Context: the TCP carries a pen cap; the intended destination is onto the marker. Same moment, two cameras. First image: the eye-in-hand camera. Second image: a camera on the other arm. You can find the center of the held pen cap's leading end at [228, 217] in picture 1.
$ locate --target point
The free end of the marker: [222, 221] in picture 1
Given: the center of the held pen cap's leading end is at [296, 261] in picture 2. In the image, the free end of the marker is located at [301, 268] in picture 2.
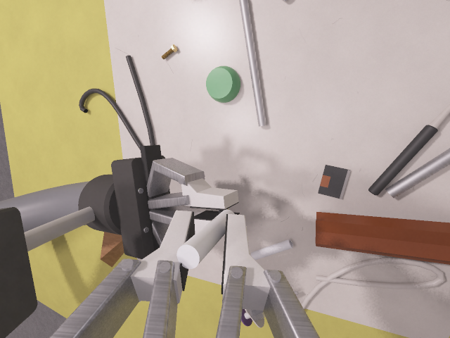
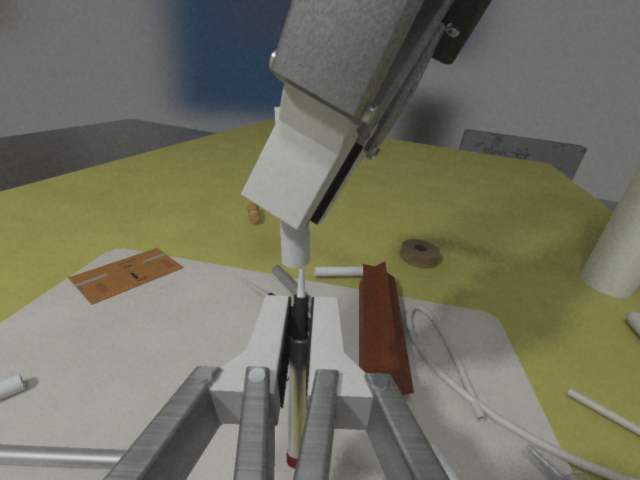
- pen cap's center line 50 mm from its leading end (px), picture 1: [191, 253]
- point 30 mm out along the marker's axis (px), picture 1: [219, 240]
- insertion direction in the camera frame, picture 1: [0.03, -0.10, 0.99]
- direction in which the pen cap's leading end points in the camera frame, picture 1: [0.32, -0.11, 0.94]
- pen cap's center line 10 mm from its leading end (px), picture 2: [295, 237]
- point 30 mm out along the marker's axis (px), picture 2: [303, 183]
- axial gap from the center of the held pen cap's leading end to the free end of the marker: 1.6 mm
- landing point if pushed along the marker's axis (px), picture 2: [296, 266]
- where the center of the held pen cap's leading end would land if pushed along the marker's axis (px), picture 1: [228, 216]

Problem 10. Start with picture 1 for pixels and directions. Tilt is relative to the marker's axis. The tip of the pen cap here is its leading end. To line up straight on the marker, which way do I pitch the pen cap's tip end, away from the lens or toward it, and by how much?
Away from the lens, 2°

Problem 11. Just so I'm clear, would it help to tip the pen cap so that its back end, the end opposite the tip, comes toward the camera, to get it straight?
Yes

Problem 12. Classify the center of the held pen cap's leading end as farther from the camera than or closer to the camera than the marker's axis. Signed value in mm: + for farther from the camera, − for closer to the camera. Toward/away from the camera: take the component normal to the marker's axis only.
-3.3

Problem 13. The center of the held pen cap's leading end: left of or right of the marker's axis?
right

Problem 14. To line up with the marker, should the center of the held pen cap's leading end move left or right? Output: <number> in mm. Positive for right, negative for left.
-3.6

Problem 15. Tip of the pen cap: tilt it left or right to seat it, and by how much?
Left by 17°

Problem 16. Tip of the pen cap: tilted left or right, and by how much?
Right by 17°
